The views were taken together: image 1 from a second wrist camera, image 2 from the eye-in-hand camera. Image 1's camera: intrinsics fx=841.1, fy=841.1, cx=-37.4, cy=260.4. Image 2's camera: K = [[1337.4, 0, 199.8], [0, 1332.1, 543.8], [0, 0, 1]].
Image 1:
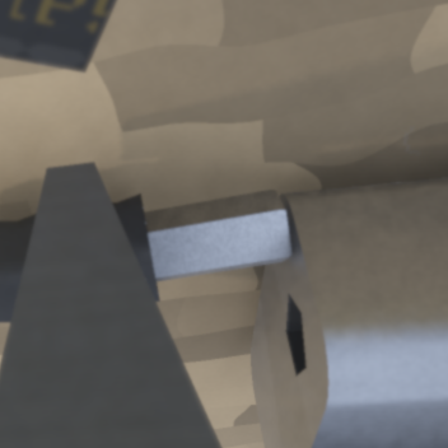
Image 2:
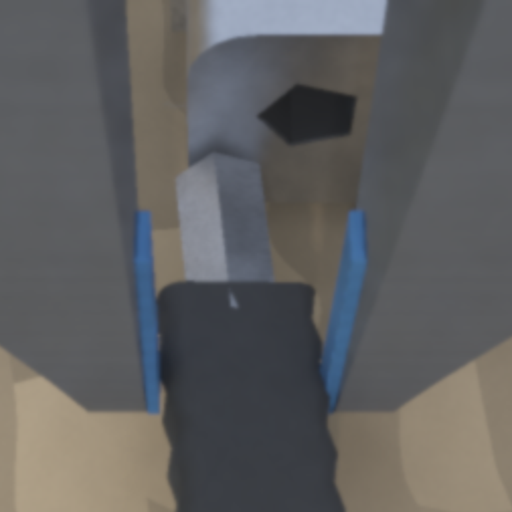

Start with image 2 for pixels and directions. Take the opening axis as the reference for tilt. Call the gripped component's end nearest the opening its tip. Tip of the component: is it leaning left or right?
Left.
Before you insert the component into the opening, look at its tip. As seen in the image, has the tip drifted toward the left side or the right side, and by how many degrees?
The left side, 5 degrees
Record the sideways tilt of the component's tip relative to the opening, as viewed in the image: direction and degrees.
Left, 5°
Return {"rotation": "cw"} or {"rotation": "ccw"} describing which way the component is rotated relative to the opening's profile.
{"rotation": "cw"}
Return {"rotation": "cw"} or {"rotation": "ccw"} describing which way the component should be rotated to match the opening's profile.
{"rotation": "ccw"}
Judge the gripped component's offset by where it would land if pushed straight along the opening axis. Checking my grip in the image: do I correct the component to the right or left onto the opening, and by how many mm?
Right, 10.2 mm
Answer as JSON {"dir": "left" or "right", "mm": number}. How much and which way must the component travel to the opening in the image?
{"dir": "right", "mm": 10.2}
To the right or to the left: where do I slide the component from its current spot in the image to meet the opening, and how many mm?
To the right, 10.2 mm
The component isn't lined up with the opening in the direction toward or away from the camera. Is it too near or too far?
Too far
